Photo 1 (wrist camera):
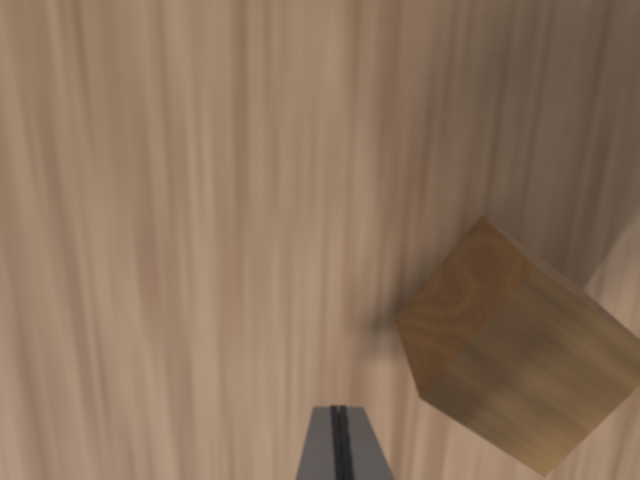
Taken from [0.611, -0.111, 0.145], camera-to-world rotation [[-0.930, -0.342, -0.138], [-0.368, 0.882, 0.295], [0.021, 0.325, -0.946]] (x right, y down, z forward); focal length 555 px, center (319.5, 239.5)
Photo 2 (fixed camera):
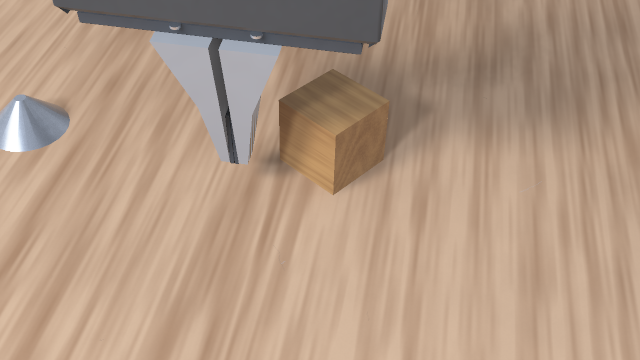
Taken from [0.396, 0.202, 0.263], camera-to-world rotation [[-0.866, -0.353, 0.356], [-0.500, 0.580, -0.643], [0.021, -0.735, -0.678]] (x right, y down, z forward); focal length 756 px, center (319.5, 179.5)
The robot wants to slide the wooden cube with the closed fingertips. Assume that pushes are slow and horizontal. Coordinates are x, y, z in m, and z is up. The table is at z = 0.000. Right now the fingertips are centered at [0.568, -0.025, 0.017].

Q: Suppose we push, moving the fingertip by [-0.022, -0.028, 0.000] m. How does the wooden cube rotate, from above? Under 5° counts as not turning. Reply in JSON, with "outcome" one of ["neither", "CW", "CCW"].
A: {"outcome": "neither"}

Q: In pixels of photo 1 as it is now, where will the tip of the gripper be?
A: [454, 359]

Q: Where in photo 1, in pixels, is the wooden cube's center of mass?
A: [511, 337]

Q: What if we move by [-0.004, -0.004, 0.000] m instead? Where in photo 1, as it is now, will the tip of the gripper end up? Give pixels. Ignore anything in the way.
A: [357, 412]

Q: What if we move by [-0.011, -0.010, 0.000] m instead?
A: [389, 401]

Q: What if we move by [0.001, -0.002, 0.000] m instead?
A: [337, 410]
